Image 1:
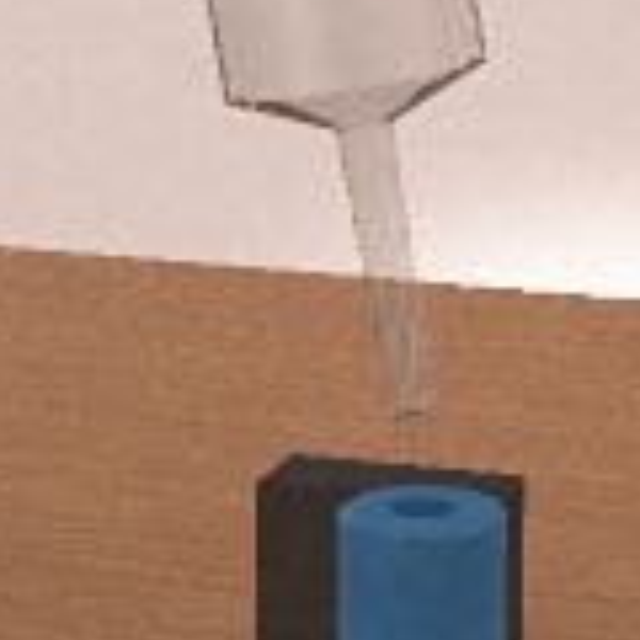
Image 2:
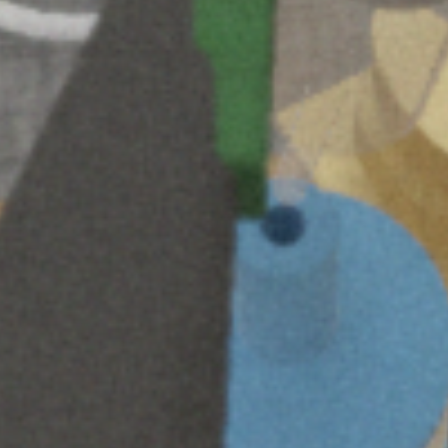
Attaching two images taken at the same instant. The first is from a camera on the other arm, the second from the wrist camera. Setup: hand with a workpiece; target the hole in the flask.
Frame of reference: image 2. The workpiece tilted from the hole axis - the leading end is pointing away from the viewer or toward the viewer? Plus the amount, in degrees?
away, 1.5°
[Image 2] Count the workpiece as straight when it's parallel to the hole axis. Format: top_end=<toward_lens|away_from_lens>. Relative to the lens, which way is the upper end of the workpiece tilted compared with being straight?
top_end=toward_lens
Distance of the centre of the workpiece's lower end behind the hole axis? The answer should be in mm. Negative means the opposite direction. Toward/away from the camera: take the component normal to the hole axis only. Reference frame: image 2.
0.2
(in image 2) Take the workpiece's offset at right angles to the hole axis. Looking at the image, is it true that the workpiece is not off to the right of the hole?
No
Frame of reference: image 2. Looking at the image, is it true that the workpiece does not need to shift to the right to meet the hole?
Yes
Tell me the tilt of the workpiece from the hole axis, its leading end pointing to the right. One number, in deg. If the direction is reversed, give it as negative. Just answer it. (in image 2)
-11.8
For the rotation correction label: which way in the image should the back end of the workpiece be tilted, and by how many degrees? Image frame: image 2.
Left, 11.8°
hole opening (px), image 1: (422,507)
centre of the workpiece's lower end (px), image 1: (413,413)
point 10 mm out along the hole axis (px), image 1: (424,365)
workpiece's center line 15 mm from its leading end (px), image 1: (376,195)
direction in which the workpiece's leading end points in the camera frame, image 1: [0.16, 0.98, 0.12]
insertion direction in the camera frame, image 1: [-0.03, 0.98, 0.21]
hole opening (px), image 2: (283,224)
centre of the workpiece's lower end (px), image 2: (288,190)
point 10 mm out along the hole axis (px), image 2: (281,174)
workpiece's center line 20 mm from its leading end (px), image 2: (328,84)
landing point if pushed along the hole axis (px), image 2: (289,222)
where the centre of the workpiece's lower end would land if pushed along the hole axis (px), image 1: (412,507)
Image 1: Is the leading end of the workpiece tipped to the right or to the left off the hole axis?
right
